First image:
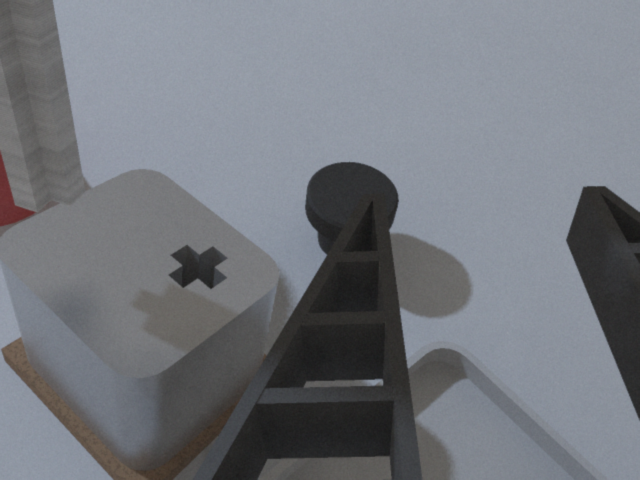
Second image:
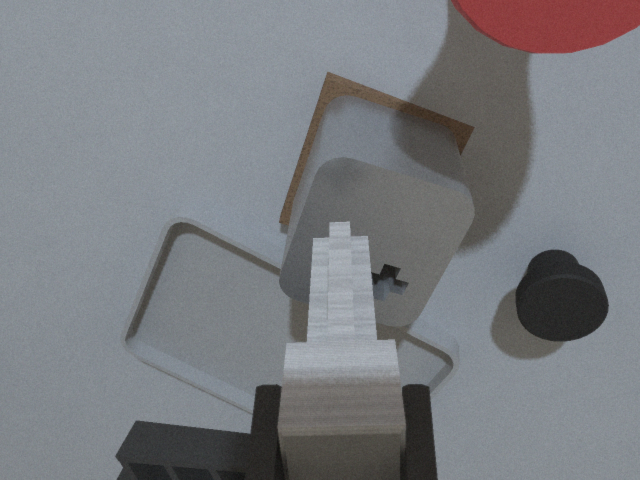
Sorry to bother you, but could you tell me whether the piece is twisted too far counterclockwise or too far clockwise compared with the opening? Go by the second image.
Counterclockwise
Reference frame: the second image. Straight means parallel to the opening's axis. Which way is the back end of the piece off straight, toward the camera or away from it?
Toward the camera, by 4°.
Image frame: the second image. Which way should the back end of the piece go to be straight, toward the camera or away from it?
Away from the camera, by 4°.
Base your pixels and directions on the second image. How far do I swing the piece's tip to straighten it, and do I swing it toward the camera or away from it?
4°, toward the camera
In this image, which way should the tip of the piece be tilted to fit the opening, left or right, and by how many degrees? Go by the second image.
Right, 2 degrees
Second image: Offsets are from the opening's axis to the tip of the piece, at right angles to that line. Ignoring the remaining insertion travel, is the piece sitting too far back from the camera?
No.
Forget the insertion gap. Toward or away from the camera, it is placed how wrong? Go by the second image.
Too much toward the camera
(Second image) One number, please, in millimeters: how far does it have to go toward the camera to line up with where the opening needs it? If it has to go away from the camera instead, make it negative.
-31.5 mm
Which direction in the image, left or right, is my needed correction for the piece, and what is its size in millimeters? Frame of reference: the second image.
Right, 13.3 mm
